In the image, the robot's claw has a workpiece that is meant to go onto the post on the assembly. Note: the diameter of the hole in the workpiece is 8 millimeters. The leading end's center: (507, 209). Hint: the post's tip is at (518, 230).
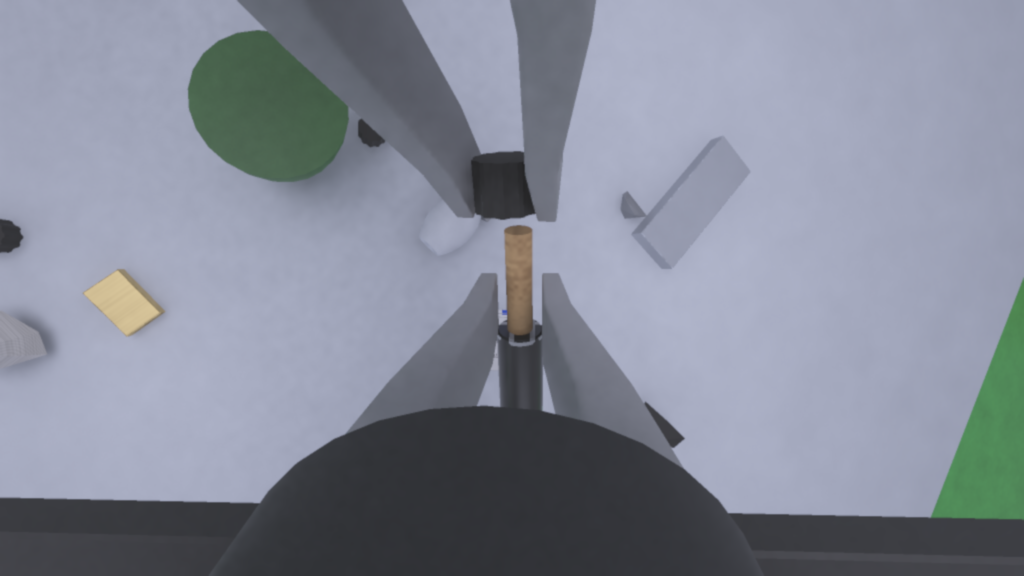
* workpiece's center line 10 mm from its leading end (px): (505, 172)
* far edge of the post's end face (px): (518, 225)
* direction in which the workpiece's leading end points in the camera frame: [0.05, 0.90, 0.43]
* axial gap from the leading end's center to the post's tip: 6 mm
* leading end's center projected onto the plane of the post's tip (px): (508, 229)
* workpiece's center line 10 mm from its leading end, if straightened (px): (506, 172)
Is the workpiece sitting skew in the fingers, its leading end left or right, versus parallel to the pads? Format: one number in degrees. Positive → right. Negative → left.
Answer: 1.8
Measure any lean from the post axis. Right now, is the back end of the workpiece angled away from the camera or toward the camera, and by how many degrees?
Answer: Away from the camera, 2.3 degrees
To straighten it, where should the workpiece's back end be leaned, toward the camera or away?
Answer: It should be leaned toward the camera.
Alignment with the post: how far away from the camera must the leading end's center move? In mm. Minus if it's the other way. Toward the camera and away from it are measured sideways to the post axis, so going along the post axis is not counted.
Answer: -1
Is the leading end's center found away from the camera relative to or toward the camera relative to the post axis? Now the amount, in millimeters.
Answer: 1 mm away
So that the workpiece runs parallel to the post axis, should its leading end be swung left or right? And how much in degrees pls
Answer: 1.4 degrees left
